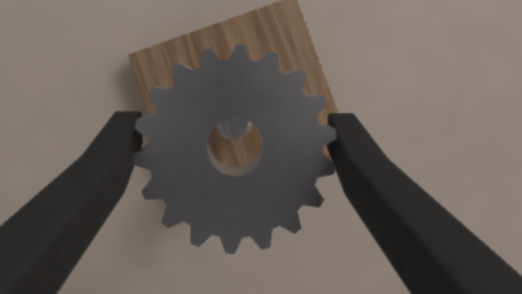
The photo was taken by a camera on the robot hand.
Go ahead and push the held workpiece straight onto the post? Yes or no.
Yes. It's lined up and straight, so guide it straight on.
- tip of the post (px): [234, 123]
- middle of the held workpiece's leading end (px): [235, 140]
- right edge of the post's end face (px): [247, 123]
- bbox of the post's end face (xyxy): [220, 109, 247, 136]
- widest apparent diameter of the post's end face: 27 px
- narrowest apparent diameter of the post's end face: 26 px
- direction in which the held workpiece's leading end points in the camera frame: [-0.02, 0.11, 0.99]
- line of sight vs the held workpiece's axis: 8°
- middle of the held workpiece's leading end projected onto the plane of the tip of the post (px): [233, 123]
